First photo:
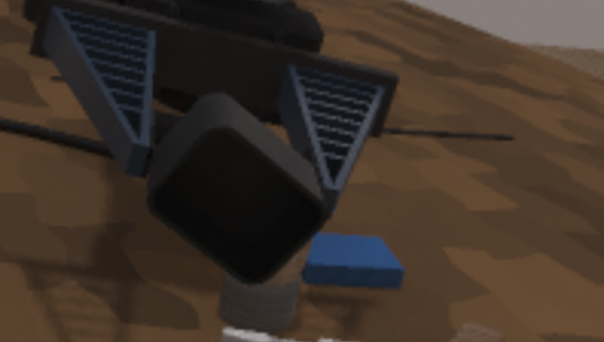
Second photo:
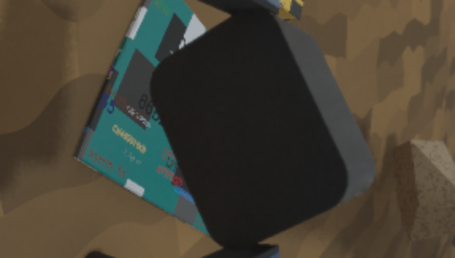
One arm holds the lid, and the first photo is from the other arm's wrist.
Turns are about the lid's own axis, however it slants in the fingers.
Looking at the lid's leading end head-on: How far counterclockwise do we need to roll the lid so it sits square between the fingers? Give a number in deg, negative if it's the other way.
26

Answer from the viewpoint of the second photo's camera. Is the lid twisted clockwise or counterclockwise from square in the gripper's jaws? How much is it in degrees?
counterclockwise, 26 degrees

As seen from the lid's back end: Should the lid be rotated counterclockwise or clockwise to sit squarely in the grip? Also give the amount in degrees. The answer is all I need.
clockwise, 26 degrees
